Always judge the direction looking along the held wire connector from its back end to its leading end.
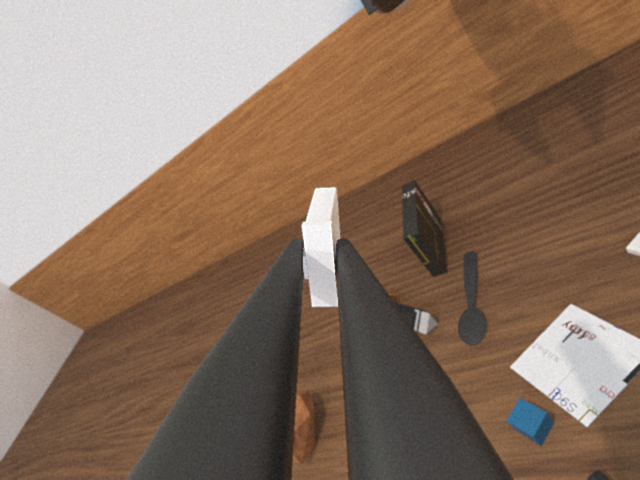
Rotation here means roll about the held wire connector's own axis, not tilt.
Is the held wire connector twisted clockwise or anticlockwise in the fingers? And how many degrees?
5 deg anticlockwise
